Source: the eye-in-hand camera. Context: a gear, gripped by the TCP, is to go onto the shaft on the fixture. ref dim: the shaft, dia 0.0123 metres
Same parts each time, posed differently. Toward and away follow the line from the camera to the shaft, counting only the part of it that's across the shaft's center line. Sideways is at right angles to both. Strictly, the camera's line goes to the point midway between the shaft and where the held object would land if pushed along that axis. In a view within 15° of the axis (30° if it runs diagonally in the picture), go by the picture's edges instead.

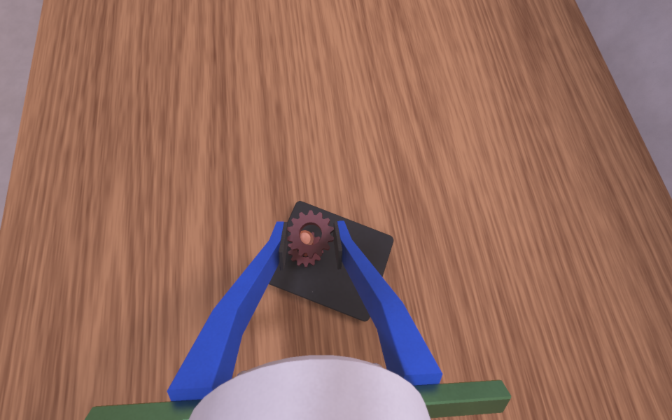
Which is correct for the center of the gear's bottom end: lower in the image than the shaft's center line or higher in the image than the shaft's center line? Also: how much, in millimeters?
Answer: higher, 2 mm
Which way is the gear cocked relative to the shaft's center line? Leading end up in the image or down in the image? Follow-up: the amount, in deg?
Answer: up, 3 degrees

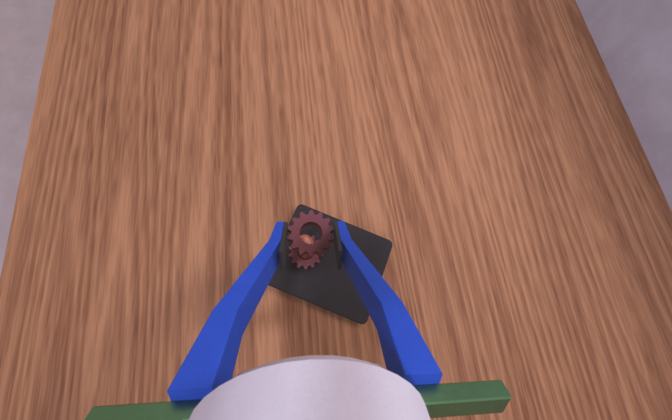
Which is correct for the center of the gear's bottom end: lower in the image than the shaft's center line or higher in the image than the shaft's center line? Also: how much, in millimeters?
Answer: higher, 3 mm
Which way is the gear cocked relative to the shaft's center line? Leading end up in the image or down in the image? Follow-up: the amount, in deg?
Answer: down, 3 degrees

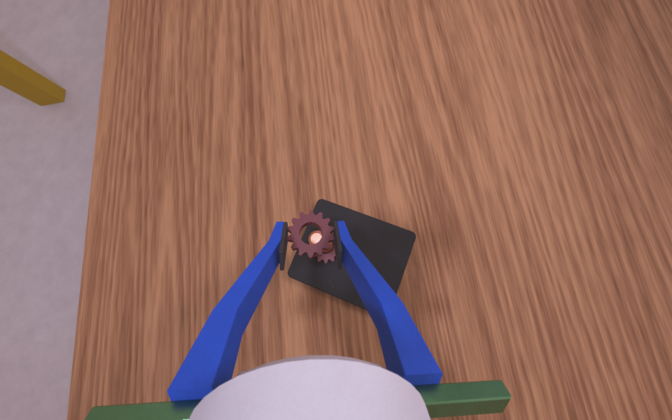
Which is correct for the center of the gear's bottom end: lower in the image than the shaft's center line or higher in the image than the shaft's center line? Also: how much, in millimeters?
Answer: higher, 1 mm
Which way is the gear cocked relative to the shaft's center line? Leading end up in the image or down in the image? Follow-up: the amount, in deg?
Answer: down, 3 degrees

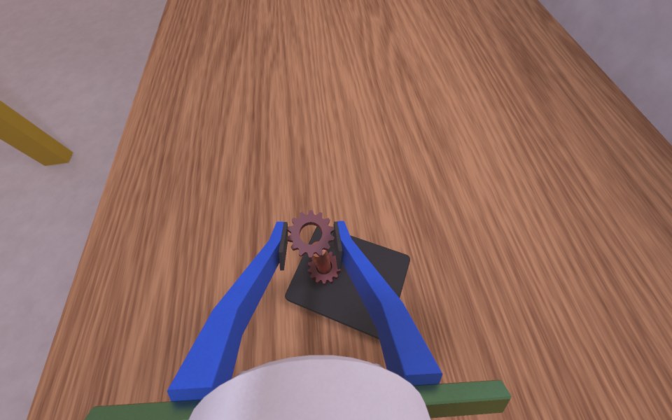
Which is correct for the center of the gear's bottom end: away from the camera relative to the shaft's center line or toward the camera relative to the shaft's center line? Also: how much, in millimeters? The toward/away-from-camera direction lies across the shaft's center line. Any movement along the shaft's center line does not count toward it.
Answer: away, 1 mm
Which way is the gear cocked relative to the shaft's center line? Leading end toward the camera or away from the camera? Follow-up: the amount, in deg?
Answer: away, 14 degrees

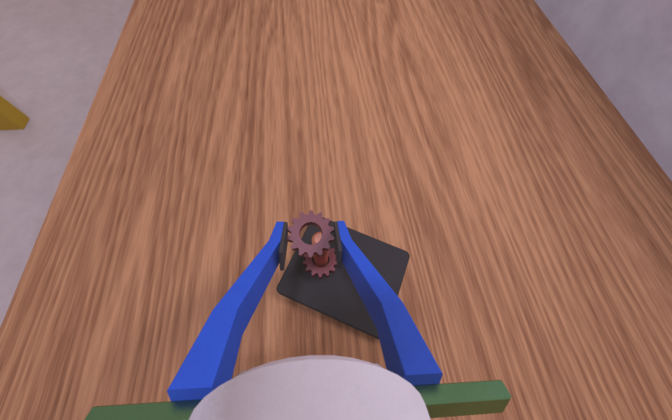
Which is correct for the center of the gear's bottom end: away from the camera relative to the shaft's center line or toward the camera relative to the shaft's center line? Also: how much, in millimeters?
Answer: away, 1 mm
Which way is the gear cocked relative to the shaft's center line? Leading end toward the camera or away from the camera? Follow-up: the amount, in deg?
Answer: away, 11 degrees

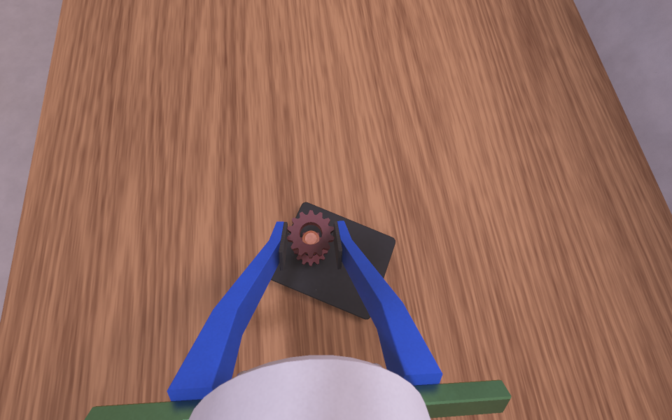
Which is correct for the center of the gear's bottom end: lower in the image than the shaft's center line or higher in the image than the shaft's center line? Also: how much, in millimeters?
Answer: 0 mm
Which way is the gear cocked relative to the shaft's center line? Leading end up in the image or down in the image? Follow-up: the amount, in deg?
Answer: 0 degrees

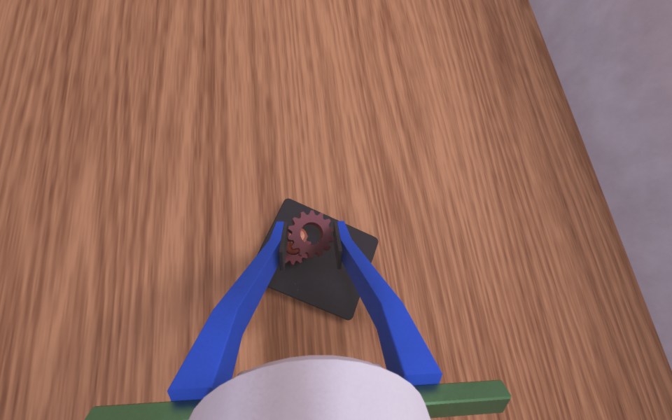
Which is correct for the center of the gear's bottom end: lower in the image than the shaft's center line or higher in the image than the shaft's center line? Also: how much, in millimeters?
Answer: 0 mm
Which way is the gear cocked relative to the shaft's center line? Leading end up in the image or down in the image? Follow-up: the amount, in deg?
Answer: up, 2 degrees

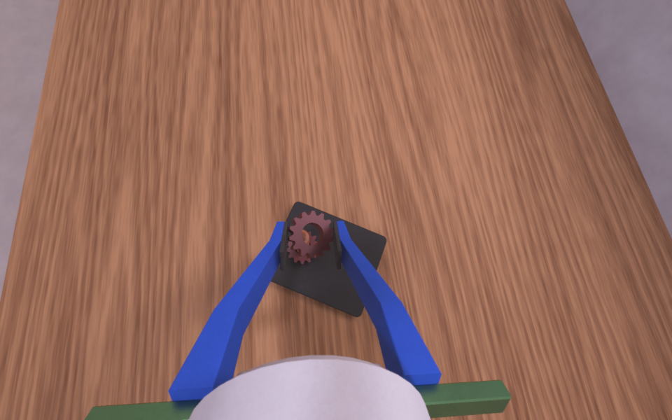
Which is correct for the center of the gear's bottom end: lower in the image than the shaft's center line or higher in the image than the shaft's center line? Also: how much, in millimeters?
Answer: lower, 1 mm
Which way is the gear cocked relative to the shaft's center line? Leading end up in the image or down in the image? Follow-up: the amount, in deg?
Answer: up, 5 degrees
